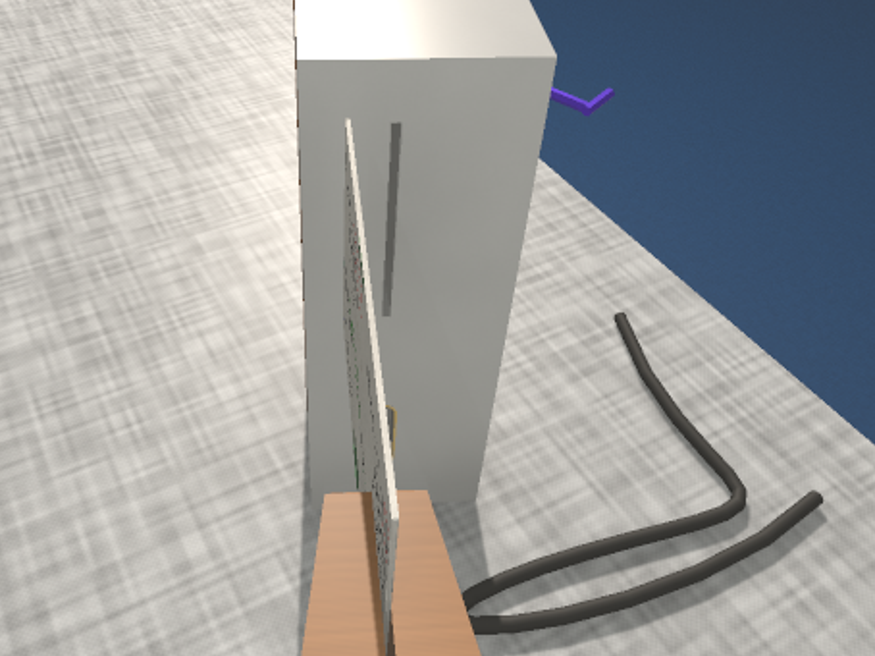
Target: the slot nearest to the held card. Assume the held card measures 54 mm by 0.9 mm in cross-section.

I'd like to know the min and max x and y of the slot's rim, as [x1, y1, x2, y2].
[382, 125, 401, 316]
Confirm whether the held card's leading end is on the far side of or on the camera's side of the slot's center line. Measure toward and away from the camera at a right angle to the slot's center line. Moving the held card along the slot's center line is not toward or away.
Camera's side
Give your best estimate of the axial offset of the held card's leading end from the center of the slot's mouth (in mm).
9.7 mm
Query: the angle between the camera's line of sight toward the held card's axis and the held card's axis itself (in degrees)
39°
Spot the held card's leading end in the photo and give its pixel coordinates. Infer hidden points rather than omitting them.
(346,229)
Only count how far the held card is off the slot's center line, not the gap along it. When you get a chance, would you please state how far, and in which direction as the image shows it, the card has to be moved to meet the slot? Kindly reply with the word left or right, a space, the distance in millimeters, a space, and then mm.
right 9.6 mm
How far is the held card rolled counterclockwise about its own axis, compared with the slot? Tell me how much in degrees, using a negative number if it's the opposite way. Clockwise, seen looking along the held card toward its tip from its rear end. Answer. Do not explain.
0
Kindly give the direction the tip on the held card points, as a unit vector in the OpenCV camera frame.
[-0.09, -0.66, 0.75]
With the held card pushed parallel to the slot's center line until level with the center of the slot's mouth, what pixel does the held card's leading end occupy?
(343,200)
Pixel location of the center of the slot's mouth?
(390,229)
